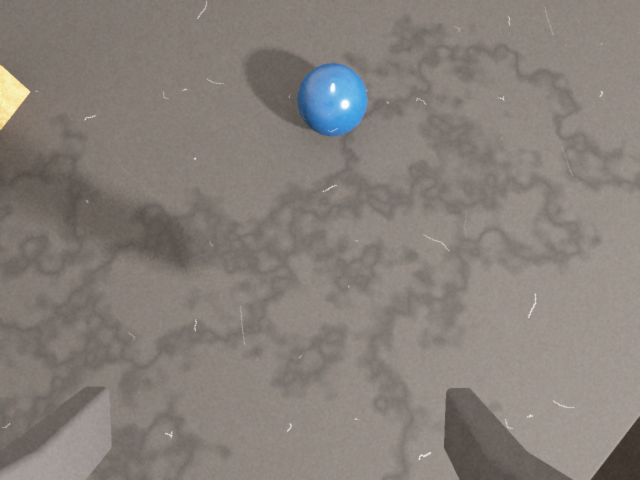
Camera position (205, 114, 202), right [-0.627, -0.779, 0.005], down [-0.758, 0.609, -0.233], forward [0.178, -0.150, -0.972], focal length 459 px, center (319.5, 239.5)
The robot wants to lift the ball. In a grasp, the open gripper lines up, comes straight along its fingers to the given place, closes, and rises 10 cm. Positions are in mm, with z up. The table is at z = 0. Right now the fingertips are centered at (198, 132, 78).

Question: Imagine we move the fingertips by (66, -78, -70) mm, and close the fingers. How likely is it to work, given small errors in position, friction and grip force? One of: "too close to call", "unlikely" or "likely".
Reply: unlikely
